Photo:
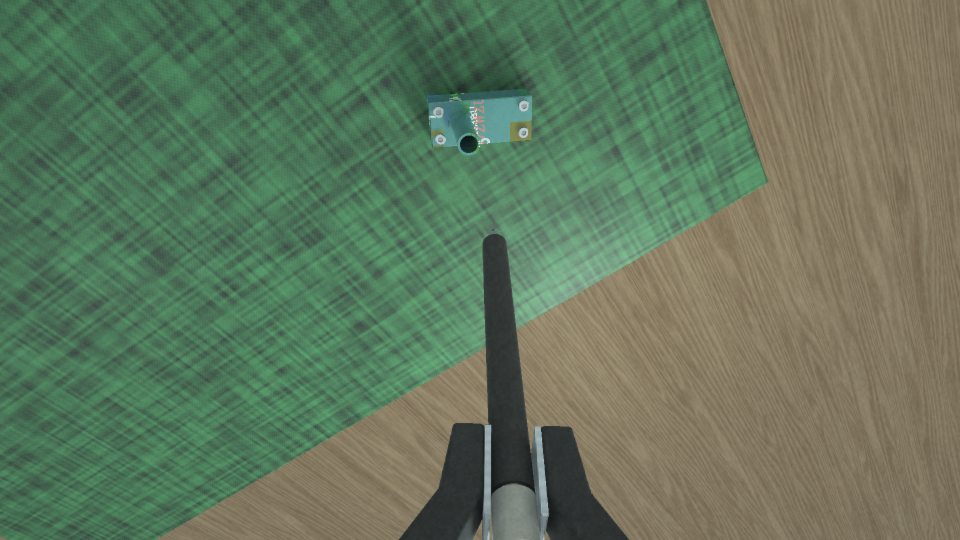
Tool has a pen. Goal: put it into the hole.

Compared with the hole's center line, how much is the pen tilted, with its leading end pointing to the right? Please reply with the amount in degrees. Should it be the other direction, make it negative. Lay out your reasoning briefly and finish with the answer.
Leading end at (493,229)
50 mm back along its center line: (498,299)
If it were straight, that would be at (517,298)
The difference has a component of 17.7 px to the left
At about 3.02 px/mm, that's 17.7 / 3.02 = 5.9 mm
Its tail end leans asin(5.9 / 50) = 7° that way, so its leading end points to the right
Answer: 7
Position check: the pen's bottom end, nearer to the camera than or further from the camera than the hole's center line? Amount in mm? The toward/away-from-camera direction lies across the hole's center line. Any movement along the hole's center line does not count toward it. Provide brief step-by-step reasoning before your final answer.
Leading end at (493,229), hole at (468,144)
Gap along the axis ≈ 89.2 mm
Pushed straight in, it lands at (468,156)
Its miss has a component of 11.0 px further from the camera
Scale that way ≈ 1.74 px/mm
Offset = 11.0 / 1.74 = 6.3 mm
Answer: Further, 6.3 mm
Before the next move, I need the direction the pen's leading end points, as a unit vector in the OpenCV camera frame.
[-0.01, -0.52, 0.85]
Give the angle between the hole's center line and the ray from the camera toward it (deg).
19°
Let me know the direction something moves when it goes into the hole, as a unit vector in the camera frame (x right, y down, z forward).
[-0.13, -0.52, 0.85]
